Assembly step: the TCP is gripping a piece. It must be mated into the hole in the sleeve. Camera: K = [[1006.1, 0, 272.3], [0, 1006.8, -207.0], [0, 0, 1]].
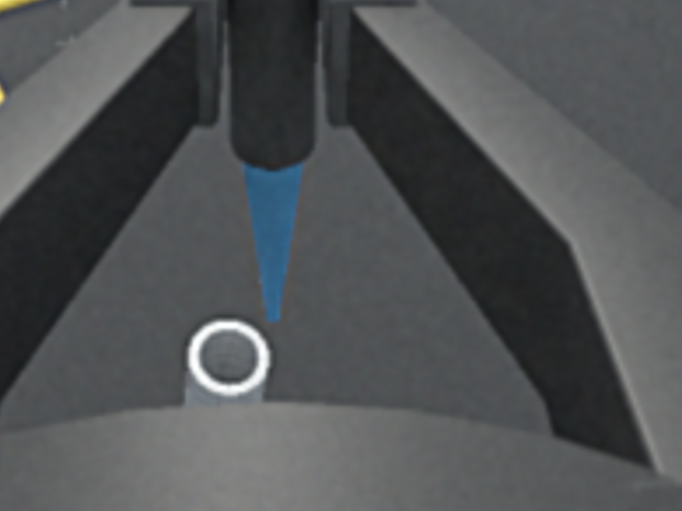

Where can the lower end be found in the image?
(272, 317)
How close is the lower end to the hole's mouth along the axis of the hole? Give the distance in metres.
0.0089 m
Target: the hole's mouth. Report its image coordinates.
(228, 356)
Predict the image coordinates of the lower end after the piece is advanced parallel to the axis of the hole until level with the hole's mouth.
(267, 353)
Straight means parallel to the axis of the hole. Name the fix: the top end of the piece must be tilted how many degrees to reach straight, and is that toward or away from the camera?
2 degrees toward the camera
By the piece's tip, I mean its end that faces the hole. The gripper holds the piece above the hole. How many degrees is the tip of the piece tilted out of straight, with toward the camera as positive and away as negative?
+2°
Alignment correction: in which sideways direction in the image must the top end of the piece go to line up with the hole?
Right
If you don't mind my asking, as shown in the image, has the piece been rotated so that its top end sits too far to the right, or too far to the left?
Its top end sits 6° too far to the left.
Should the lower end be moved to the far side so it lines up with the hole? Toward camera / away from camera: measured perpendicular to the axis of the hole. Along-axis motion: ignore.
No
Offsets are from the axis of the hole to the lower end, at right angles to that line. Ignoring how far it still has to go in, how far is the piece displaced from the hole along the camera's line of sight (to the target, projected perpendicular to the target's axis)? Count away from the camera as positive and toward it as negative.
+1.8 mm
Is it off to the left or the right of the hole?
right
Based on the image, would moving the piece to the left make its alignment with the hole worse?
No
